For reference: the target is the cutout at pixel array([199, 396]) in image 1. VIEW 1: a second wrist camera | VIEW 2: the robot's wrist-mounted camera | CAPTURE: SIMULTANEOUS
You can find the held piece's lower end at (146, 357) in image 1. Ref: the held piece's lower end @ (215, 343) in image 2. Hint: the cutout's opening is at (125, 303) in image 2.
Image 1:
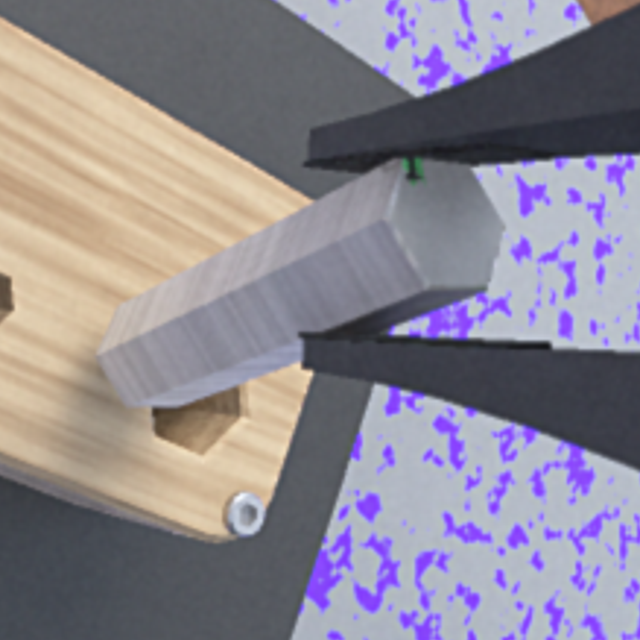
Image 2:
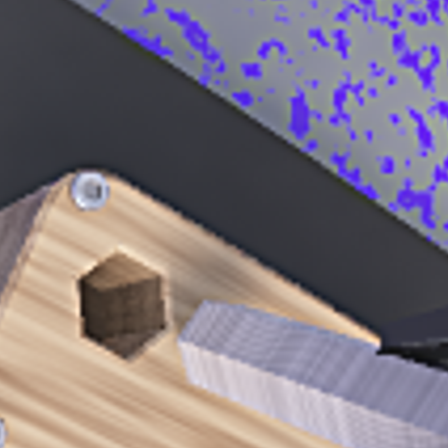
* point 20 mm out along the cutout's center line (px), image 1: (289, 408)
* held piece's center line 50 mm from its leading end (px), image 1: (380, 252)
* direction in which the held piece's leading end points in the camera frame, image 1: [-0.50, 0.29, 0.82]
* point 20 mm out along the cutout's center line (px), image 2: (186, 288)
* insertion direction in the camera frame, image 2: [-0.57, 0.03, 0.82]
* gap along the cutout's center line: 6.4 mm
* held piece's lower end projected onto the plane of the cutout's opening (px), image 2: (195, 345)
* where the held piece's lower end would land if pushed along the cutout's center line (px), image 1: (120, 354)
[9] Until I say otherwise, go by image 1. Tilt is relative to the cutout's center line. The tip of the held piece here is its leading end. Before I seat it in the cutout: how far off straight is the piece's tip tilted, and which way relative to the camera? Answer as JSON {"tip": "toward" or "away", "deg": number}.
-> {"tip": "away", "deg": 6}
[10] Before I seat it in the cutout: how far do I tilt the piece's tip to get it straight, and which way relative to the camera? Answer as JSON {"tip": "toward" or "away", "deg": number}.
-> {"tip": "toward", "deg": 6}
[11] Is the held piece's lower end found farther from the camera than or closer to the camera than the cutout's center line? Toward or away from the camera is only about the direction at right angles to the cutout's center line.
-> closer
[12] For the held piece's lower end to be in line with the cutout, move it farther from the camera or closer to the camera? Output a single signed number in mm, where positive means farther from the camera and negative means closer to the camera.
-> 13.6
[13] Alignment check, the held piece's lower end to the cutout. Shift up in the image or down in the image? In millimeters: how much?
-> down, 4.4 mm
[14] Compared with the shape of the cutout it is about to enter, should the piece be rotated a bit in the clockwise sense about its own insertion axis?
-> Yes
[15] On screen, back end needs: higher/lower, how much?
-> Lower, 14°
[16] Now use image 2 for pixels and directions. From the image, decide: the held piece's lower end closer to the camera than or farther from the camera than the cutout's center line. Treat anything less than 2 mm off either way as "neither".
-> farther
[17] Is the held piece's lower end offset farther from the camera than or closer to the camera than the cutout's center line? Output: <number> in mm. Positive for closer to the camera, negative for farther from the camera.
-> -11.2
